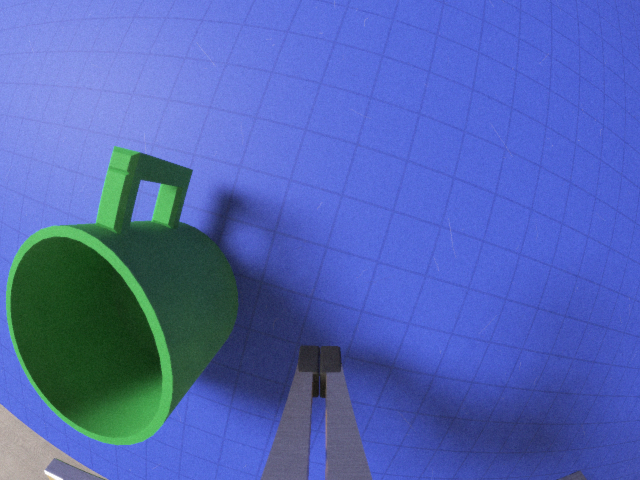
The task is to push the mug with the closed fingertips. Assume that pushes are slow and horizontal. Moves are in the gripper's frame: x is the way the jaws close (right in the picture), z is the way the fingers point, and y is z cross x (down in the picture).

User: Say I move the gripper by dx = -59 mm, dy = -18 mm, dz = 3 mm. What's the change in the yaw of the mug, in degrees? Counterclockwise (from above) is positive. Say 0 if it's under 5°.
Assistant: 0

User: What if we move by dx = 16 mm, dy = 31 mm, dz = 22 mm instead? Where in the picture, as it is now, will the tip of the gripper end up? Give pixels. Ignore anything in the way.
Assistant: (349, 384)
